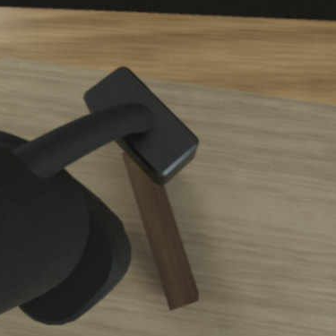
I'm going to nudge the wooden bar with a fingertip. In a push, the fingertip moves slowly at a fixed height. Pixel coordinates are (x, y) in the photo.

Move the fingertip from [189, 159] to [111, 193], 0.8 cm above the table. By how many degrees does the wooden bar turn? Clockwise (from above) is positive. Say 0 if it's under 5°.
-42
